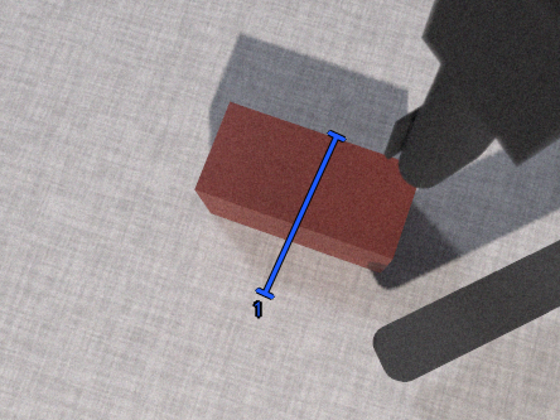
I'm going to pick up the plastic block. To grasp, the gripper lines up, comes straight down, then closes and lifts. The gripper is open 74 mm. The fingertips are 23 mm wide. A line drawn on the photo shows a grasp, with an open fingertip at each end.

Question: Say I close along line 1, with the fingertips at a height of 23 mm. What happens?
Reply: It's held firmly, and lifts cleanly.
